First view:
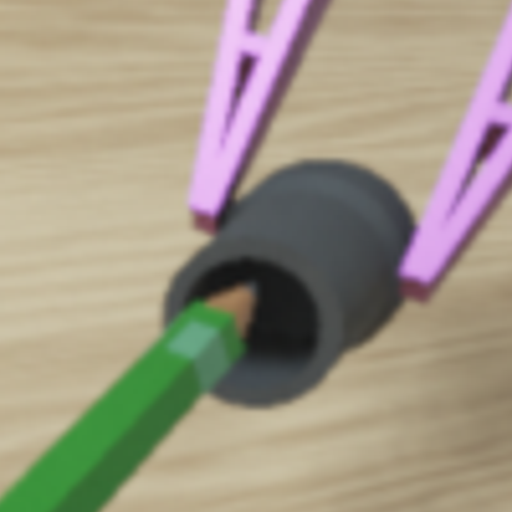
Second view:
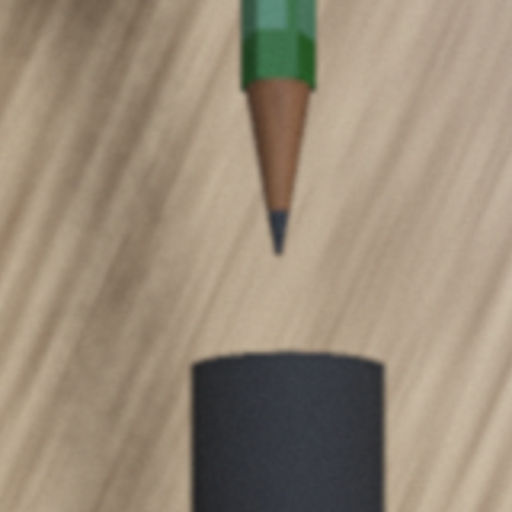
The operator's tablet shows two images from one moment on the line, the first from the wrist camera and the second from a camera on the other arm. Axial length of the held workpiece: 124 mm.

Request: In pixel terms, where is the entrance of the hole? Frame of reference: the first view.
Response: [249, 324]
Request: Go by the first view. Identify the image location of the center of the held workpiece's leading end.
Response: [253, 287]
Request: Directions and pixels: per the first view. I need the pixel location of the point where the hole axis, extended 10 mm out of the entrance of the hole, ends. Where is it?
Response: [222, 351]
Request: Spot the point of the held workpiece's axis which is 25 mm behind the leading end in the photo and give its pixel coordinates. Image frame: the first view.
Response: [173, 372]
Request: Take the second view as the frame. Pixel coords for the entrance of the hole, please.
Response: [287, 367]
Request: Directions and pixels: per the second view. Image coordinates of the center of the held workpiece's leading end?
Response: [278, 254]
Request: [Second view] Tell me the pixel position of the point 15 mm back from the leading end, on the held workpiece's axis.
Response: [278, 94]
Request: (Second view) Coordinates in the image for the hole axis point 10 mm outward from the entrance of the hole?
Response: [287, 263]
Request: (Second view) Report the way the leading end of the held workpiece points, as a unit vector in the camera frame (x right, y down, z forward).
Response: [0.00, 1.00, -0.09]
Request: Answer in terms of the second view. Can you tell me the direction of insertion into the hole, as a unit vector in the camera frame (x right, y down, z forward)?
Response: [0.00, 1.00, -0.04]
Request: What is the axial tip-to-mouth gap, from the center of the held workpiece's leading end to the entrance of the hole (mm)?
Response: 9
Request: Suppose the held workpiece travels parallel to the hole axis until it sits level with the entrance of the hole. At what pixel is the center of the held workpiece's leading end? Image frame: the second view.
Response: [278, 355]
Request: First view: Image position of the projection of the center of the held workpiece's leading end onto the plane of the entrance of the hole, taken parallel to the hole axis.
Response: [278, 263]
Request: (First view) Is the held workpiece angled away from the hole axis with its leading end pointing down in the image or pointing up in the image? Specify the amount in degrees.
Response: 3° up
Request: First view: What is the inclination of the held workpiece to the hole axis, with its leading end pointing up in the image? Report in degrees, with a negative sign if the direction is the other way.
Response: 3
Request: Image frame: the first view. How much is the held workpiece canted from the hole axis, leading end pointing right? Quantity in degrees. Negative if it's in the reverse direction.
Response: 0
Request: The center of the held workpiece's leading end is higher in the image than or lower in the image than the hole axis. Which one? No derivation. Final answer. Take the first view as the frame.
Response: higher
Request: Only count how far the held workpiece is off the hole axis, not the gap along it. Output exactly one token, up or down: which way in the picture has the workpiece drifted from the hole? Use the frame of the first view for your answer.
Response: up
